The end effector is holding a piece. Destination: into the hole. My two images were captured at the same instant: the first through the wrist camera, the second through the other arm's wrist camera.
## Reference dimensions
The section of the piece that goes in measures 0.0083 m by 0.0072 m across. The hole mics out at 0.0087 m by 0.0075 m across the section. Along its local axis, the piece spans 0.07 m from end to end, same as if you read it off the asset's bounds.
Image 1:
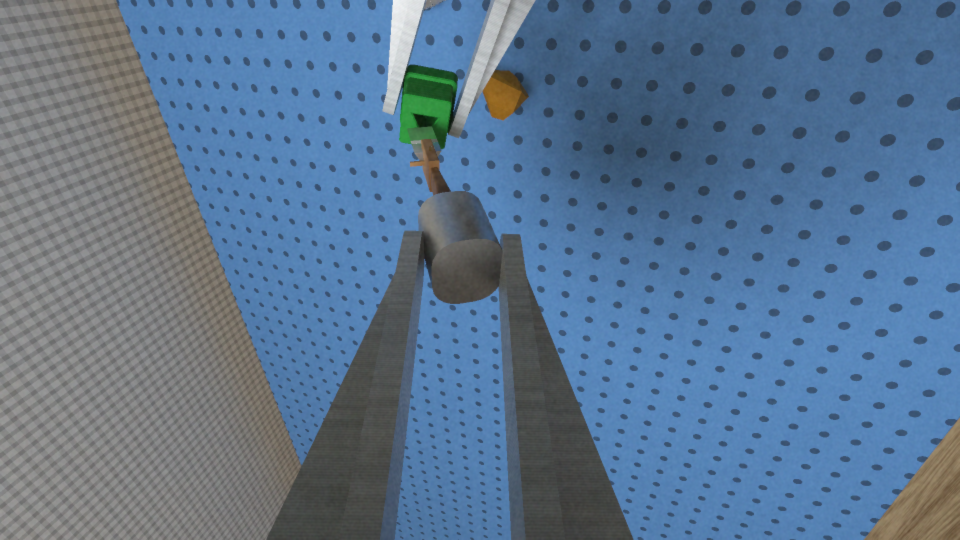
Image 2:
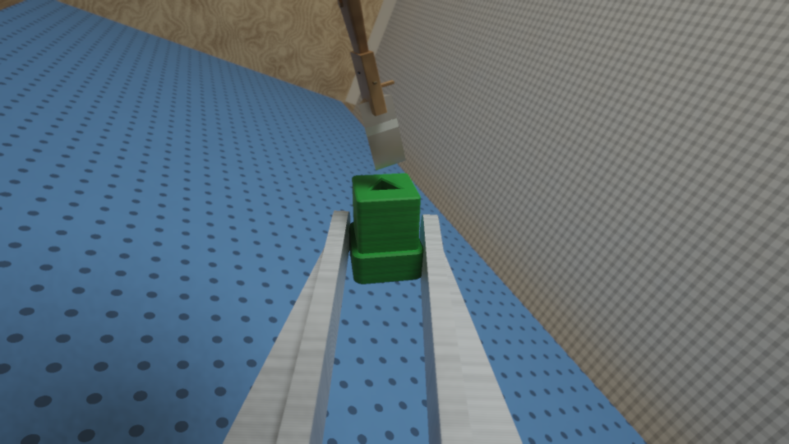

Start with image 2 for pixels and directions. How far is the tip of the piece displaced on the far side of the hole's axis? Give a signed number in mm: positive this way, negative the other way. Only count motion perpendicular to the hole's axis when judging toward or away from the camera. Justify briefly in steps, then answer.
Image 2: tip at (388, 162), hole at (384, 185)
Image 1: tip at (419, 133), hole at (424, 123)
Let g be the gap along the axis, d the offset away from image 2's camera, and s the offset to the right in image 2
s ≈ 0.9 mm
In image 2 it looks 5.9 mm out along the axis: 0.93 g + 0.38 d = 5.9
In image 1 it looks 3.7 mm out along the axis: 0.43 g + 0.9 d - 0.1 s = 3.7
Solving: g = 5.7 mm, d = 1.5 mm
Answer: +1.5
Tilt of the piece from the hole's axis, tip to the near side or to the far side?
Far side
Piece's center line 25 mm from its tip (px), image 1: (432, 172)
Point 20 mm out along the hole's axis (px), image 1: (419, 151)
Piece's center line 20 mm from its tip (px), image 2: (369, 85)
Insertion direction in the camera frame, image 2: [-0.02, 0.89, 0.46]
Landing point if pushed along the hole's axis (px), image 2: (387, 183)
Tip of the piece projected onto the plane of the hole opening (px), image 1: (421, 126)
